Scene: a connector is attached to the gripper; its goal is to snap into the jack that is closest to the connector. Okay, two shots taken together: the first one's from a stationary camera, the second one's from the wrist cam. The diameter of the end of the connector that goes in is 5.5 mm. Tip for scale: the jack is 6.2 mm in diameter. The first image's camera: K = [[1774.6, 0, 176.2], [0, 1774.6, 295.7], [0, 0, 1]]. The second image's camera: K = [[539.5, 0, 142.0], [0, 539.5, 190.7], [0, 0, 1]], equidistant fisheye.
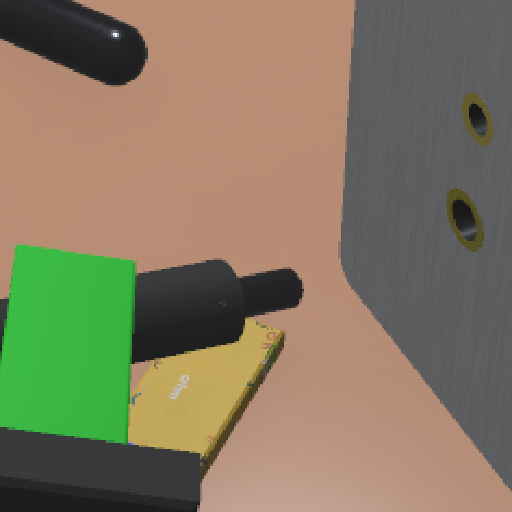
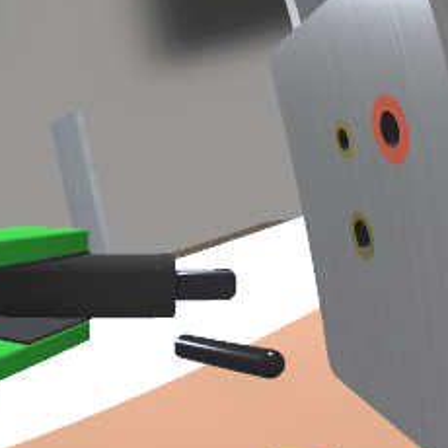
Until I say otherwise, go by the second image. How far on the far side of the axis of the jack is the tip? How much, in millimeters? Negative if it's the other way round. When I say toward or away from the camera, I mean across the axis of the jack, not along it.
2.4
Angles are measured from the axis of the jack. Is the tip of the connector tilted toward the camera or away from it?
away
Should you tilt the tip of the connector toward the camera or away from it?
toward
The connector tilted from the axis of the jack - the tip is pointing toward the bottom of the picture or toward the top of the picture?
Down
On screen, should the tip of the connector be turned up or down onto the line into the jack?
up
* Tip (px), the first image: [295, 286]
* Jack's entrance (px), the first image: [464, 219]
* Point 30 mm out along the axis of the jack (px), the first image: [270, 291]
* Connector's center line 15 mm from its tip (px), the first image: [197, 306]
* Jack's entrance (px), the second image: [362, 235]
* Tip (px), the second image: [234, 284]
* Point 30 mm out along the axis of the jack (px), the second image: [206, 276]
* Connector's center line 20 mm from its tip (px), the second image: [121, 286]
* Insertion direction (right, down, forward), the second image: [0.98, -0.22, 0.04]
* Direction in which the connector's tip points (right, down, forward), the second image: [1.00, 0.00, 0.05]
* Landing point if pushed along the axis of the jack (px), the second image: [360, 250]
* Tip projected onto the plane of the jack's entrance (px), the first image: [455, 227]
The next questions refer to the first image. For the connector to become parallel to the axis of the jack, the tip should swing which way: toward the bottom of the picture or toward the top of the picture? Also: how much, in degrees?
8° up
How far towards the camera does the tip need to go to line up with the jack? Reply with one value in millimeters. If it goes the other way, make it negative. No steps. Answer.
3.5
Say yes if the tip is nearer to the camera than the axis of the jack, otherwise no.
No
